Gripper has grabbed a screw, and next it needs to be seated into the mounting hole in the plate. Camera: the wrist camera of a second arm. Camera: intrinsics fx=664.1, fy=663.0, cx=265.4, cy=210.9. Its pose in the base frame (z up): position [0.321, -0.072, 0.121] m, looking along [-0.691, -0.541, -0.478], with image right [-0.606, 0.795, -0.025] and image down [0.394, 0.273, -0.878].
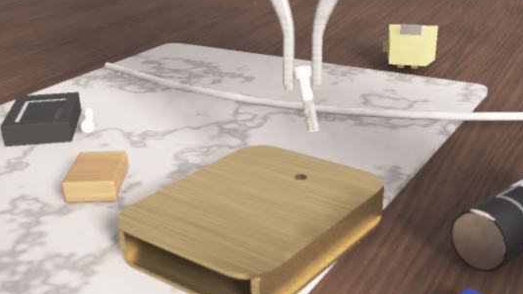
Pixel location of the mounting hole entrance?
(300, 177)
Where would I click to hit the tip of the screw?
(313, 129)
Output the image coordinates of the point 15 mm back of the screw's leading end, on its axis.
(305, 87)
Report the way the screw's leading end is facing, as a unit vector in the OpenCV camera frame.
[0.21, 0.91, 0.35]
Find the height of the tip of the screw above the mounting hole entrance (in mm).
19.2
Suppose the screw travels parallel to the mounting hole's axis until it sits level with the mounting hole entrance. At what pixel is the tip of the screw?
(313, 179)
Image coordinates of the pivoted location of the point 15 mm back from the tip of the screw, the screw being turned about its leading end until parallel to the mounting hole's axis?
(313, 88)
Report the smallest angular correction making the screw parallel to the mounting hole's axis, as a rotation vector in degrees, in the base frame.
[-13, -1, 0]
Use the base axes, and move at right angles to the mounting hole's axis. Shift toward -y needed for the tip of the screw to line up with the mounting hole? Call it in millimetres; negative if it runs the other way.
4.8
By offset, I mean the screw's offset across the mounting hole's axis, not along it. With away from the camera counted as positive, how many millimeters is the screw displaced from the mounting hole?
-1.7 mm
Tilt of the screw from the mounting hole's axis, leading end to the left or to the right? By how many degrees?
11° right
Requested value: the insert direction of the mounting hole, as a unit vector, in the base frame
[0.00, 0.00, -1.00]
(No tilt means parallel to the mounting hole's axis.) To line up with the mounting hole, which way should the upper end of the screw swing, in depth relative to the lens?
Toward the lens
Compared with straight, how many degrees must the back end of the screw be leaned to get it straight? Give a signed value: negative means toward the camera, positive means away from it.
-7°
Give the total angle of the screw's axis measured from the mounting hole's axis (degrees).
13
